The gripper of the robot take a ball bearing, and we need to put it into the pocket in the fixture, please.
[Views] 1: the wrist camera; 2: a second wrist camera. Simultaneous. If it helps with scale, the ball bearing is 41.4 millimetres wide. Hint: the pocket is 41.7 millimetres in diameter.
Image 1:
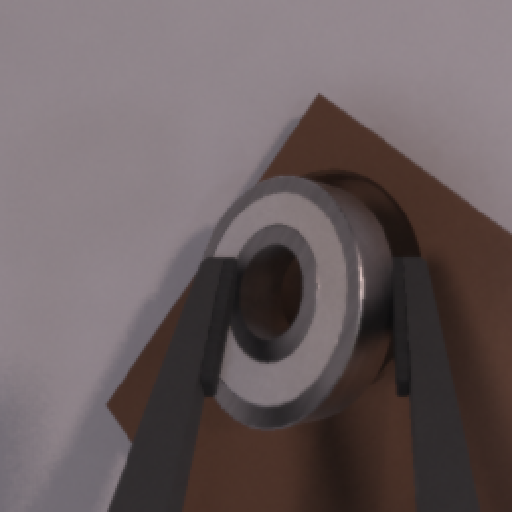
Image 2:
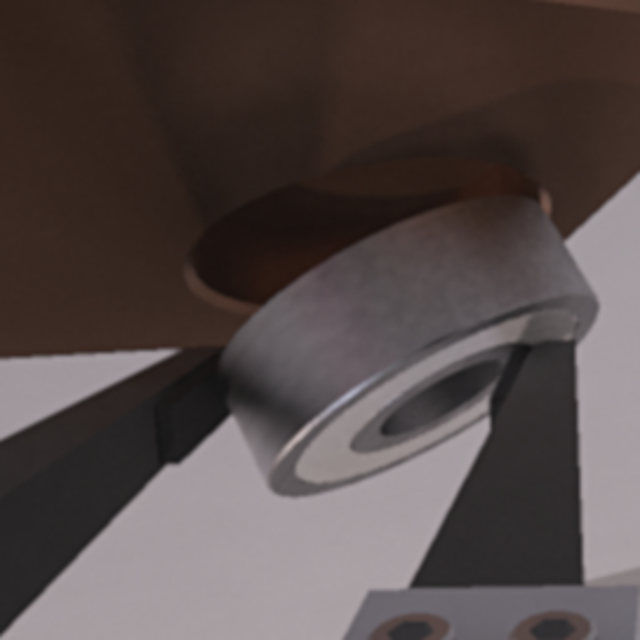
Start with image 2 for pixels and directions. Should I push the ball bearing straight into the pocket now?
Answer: Not yet. Swing the ball bearing's back end 16° left, pivoting on its leading end. Shift the ball bearing 0.5 mm left and 3.1 mm away from the camera. Then guide it straight in.
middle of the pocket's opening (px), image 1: [328, 273]
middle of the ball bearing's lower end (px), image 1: [310, 291]
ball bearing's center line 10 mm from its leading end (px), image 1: [281, 290]
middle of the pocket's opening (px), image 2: [375, 245]
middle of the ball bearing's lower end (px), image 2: [390, 300]
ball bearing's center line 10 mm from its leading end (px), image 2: [430, 373]
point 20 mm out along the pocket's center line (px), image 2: [405, 401]
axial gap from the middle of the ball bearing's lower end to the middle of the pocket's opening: 8.6 mm
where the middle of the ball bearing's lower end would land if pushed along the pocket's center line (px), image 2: [377, 234]
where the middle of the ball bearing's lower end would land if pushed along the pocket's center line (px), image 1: [323, 289]
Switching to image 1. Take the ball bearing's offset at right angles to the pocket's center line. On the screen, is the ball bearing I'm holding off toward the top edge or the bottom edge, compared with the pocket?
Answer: bottom
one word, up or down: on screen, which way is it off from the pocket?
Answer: down
